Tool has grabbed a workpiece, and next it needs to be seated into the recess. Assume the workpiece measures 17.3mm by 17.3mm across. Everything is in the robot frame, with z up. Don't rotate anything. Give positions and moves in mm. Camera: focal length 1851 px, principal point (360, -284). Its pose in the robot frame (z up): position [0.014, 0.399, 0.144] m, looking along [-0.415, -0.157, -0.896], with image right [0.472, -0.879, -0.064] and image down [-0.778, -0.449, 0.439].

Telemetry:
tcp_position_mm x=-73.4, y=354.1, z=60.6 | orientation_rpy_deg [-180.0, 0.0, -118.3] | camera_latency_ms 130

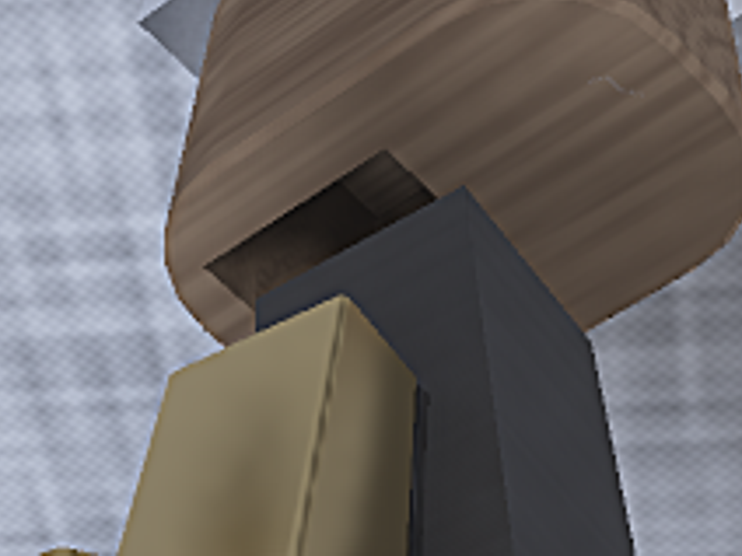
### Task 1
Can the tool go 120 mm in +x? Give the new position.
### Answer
x=46.6, y=354.1, z=60.6
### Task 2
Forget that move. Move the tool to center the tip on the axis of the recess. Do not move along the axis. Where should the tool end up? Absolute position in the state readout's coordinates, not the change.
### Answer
x=-79.0, y=355.8, z=60.6
